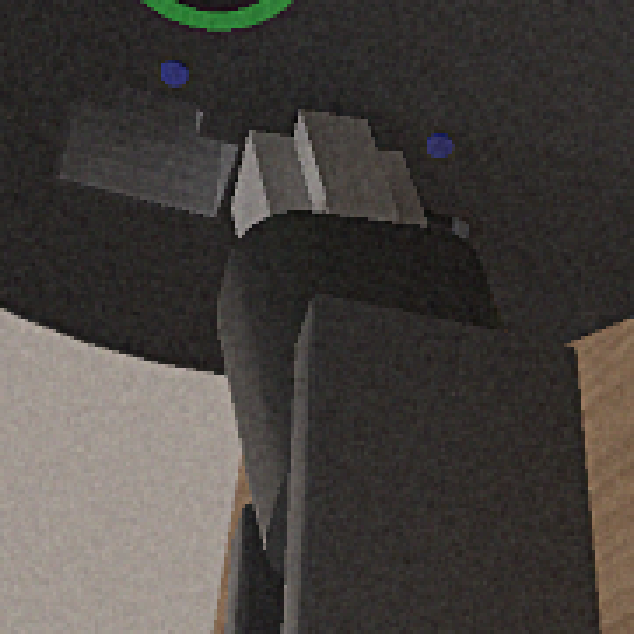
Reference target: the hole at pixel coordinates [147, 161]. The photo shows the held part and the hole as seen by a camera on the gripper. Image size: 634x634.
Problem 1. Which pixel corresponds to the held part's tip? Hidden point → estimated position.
(315, 177)
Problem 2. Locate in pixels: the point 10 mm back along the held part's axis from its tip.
(337, 251)
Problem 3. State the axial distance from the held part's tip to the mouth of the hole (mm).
3.3
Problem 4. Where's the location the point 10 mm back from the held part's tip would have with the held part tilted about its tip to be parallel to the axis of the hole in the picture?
(312, 267)
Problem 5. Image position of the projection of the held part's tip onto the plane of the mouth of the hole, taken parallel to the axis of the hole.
(316, 150)
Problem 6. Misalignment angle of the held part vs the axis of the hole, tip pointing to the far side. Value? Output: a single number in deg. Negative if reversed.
8
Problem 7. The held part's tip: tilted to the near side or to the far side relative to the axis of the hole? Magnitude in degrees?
8° to the far side
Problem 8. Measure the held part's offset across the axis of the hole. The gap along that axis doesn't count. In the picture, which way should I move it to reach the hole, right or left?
left
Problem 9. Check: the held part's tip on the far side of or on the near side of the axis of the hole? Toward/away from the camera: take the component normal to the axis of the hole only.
near side
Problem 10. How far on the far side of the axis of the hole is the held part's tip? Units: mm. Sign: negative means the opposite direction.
-2.7
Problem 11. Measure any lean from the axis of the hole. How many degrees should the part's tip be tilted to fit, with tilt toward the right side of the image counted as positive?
9°
